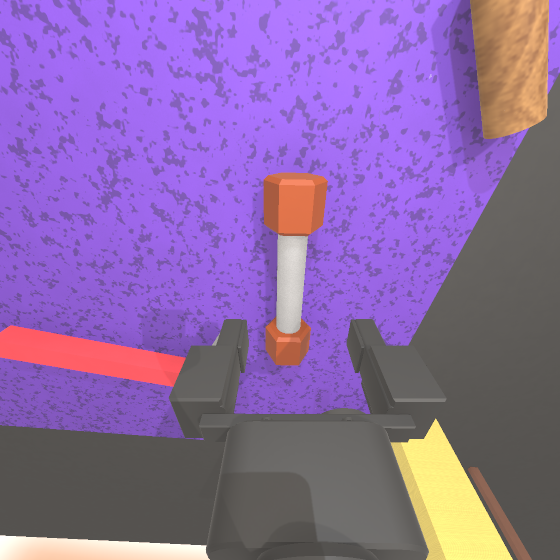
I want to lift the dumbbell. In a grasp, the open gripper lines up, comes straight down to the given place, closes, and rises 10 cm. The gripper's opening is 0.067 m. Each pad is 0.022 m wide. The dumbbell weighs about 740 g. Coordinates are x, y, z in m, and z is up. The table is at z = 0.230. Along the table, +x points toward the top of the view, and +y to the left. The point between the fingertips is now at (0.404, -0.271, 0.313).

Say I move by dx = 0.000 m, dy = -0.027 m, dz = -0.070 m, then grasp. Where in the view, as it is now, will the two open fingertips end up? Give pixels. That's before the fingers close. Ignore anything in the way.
(286, 279) and (360, 278)

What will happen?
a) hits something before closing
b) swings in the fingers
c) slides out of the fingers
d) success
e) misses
a

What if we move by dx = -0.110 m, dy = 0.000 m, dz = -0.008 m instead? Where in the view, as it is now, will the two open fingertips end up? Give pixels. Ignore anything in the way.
(257, 414) and (329, 415)

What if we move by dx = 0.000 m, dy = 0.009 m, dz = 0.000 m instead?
(234, 331) and (334, 331)

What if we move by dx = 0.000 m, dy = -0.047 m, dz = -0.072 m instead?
(308, 278) and (380, 277)

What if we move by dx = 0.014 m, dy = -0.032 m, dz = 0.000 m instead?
(296, 316) and (402, 315)

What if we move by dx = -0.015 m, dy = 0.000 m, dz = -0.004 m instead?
(250, 343) and (343, 343)

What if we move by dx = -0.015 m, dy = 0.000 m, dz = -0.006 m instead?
(250, 341) and (343, 341)

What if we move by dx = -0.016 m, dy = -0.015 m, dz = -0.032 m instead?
(272, 319) and (354, 319)
